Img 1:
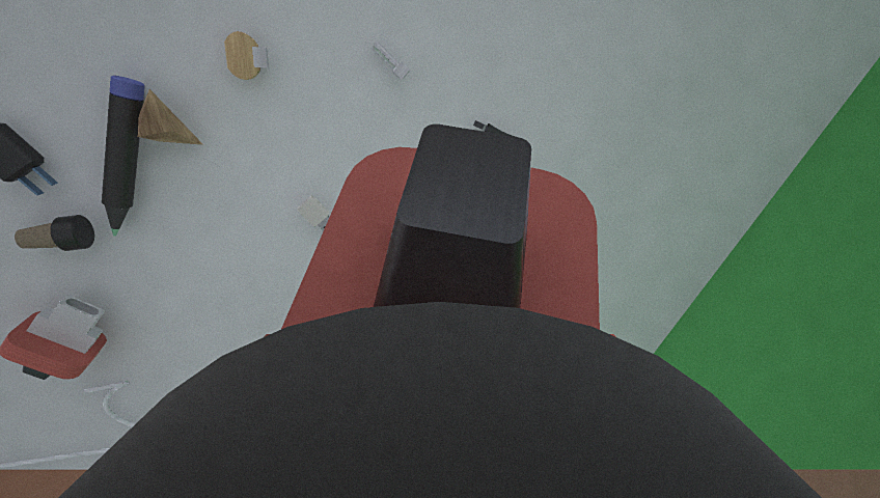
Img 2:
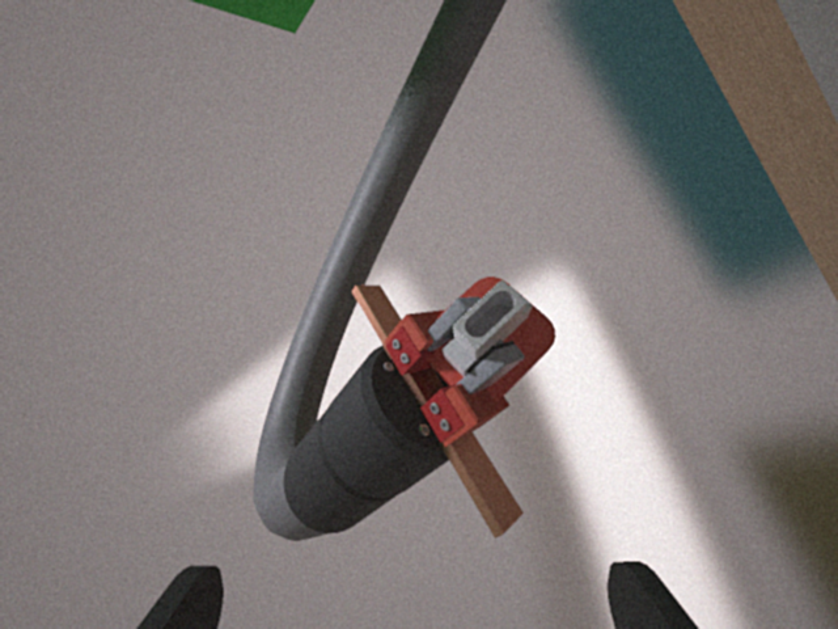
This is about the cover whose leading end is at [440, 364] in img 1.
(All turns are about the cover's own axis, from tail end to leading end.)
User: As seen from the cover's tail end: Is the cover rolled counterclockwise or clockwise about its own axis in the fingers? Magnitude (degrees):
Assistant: 11° clockwise
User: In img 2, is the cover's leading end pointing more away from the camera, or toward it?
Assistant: toward
